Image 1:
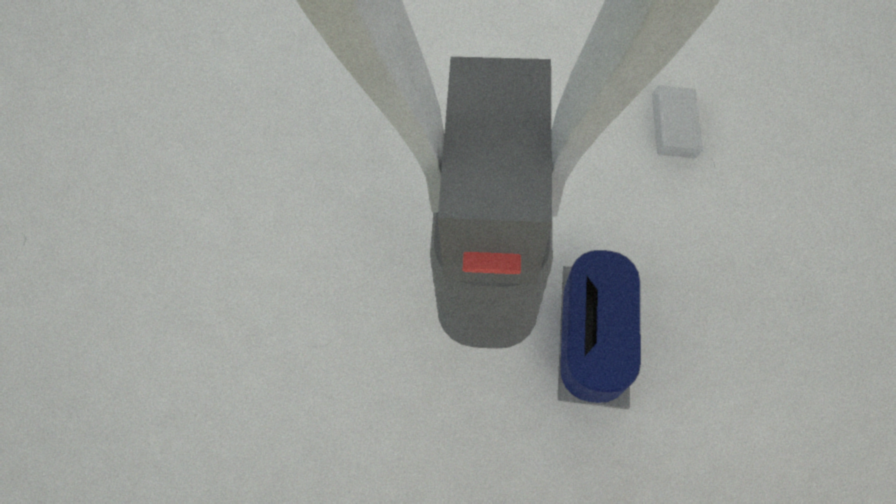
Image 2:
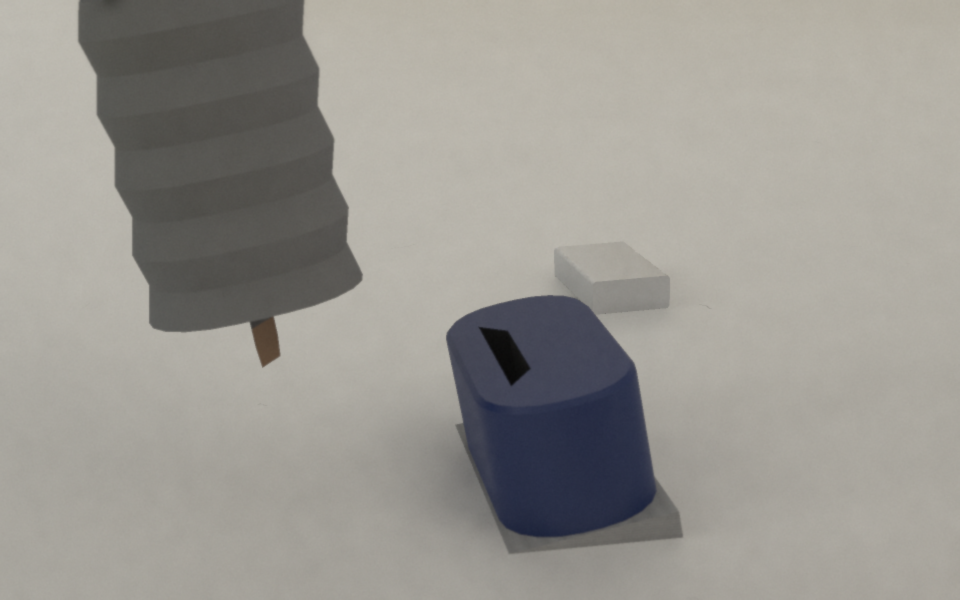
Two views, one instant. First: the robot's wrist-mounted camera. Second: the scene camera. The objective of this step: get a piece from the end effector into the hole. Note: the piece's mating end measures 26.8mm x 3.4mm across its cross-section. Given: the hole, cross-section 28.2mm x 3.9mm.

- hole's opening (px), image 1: [591, 315]
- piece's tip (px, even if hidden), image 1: [487, 289]
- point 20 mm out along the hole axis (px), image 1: [602, 295]
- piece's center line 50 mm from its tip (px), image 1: [492, 214]
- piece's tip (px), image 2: [266, 344]
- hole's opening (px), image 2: [506, 351]
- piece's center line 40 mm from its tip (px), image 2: [204, 73]
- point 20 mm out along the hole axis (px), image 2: [481, 223]
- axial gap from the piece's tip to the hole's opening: 8.6 mm
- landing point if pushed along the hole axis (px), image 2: [280, 398]
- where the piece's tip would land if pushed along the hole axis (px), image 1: [487, 298]

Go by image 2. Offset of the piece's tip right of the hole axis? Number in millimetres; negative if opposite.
-34.0

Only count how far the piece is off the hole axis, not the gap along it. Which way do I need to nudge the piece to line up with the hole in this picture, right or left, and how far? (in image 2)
Right, 34.0 mm

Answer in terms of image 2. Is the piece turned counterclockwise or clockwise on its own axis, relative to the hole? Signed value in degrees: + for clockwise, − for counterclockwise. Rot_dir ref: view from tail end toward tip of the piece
-3

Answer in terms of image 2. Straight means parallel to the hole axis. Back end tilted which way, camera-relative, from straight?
Away from the camera.

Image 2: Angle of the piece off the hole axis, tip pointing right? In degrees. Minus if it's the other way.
-1

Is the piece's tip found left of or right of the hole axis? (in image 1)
left

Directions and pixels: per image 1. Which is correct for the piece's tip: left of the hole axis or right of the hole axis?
left
